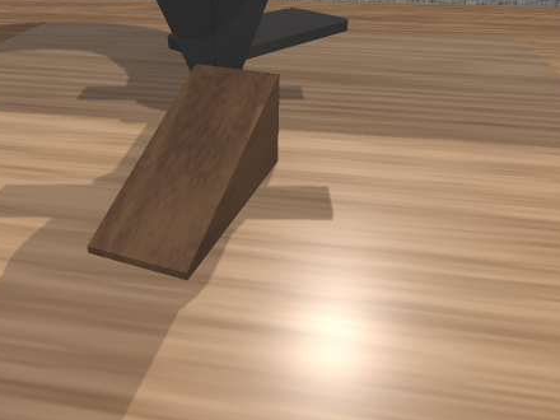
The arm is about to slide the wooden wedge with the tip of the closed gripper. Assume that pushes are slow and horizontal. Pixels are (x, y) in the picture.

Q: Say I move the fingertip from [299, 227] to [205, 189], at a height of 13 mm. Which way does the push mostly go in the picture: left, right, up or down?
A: left

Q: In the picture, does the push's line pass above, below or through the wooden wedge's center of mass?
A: Below it

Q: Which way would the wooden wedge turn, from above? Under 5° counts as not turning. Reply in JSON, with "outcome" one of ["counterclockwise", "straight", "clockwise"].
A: {"outcome": "clockwise"}
